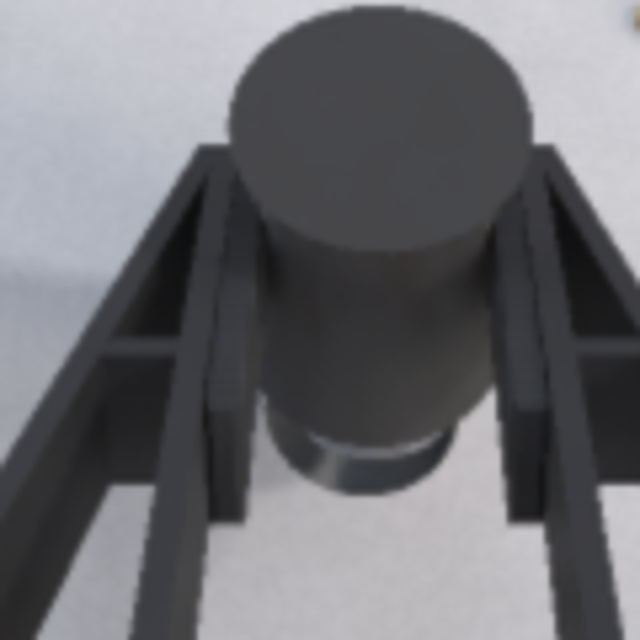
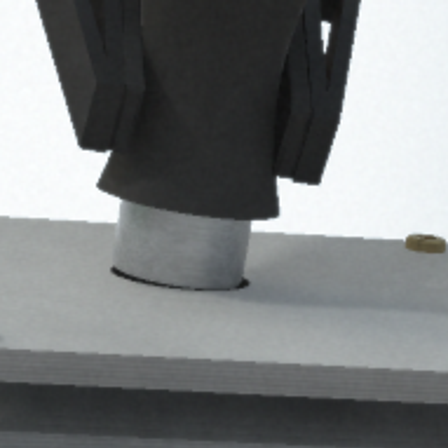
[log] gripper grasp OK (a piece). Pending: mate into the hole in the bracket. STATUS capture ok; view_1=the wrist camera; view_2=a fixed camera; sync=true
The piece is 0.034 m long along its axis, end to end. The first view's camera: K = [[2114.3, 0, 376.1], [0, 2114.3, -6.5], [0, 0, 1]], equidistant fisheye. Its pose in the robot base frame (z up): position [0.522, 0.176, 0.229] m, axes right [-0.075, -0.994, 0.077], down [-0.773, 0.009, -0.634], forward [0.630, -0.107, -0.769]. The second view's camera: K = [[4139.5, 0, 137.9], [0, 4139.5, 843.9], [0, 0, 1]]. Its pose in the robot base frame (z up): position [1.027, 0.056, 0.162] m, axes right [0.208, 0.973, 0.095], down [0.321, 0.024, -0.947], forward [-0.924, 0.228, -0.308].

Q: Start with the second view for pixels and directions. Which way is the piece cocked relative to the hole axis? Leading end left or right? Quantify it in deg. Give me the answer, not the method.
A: 4° left
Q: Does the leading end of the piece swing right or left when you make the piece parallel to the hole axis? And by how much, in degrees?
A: 4° right
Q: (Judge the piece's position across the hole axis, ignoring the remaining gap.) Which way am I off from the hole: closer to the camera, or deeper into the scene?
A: Closer to the camera.
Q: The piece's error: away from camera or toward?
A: Toward the camera.
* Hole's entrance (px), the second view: (180, 276)
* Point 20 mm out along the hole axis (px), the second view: (198, 89)
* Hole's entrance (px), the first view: (362, 409)
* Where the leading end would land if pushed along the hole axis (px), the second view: (175, 279)
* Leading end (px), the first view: (373, 383)
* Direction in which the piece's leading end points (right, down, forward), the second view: [-0.16, 0.94, 0.30]
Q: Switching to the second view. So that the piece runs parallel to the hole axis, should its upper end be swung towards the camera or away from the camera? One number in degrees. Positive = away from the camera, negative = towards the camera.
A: 0
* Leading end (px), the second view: (176, 274)
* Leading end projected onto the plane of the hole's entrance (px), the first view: (372, 386)
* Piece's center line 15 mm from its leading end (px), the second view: (198, 135)
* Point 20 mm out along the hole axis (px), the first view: (382, 274)
